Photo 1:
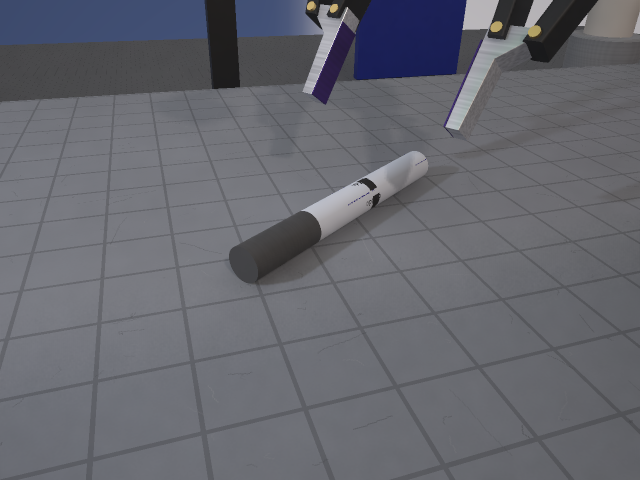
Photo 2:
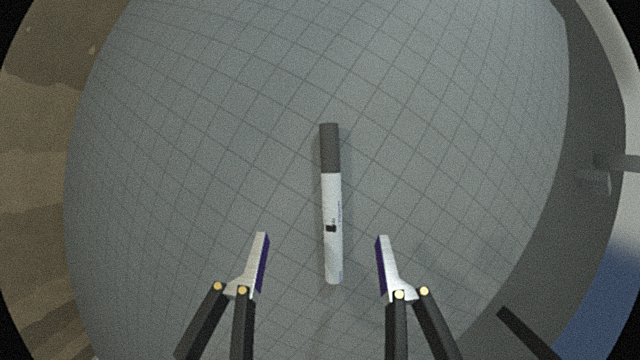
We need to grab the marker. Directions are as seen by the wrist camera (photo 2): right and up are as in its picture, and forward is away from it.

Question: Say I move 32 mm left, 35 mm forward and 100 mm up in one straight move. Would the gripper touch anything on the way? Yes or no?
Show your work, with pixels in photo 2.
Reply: Path of the gripper's tip: (322, 240) to (283, 106)
Height above the table: 52 mm to 8 mm
After 87 mm, a finger hits the marker at (335, 136).
Answer: Yes

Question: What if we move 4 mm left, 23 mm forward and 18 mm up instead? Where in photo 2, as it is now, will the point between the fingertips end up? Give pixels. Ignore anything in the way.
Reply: (316, 207)

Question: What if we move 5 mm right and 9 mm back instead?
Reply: (330, 244)

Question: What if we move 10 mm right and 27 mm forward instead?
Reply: (334, 230)
